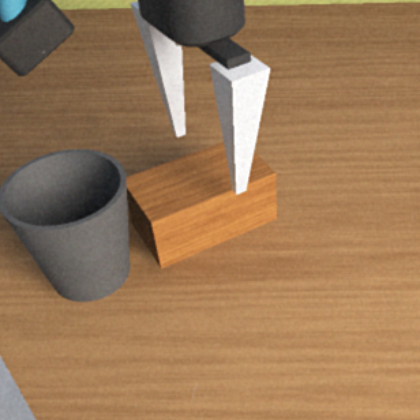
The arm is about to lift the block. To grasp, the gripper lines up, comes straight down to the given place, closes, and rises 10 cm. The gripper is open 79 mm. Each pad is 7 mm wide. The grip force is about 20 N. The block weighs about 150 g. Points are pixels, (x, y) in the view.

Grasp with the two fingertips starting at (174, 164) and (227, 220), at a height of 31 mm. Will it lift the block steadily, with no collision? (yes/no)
yes
